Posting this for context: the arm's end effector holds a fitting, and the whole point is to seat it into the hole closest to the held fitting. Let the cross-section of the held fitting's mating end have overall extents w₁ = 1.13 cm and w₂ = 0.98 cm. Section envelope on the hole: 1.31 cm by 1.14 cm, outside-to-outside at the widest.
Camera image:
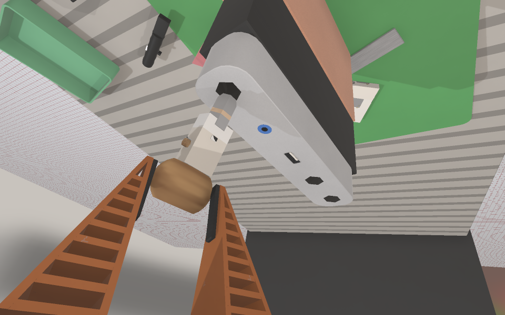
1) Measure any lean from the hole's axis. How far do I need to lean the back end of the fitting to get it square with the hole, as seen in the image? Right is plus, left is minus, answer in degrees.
9°

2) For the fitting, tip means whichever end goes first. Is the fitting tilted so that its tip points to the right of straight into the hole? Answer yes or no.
yes

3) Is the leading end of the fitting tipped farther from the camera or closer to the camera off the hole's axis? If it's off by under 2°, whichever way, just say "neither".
closer

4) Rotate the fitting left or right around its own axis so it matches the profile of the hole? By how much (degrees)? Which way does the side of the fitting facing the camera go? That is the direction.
right, 2°

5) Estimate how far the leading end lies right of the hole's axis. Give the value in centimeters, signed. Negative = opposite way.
0.13

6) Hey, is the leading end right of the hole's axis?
yes

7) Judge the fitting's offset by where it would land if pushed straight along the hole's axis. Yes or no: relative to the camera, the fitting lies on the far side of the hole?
Yes

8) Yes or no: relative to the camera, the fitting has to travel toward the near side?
Yes
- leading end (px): x=229, y=98
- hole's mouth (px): x=228, y=91
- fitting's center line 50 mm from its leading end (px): x=180, y=192
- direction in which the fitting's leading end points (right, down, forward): [0.39, -0.88, 0.29]
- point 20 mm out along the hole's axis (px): x=218, y=122
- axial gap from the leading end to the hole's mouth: 0.28 cm
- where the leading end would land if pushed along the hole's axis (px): x=230, y=94
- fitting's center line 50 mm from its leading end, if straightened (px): x=200, y=190
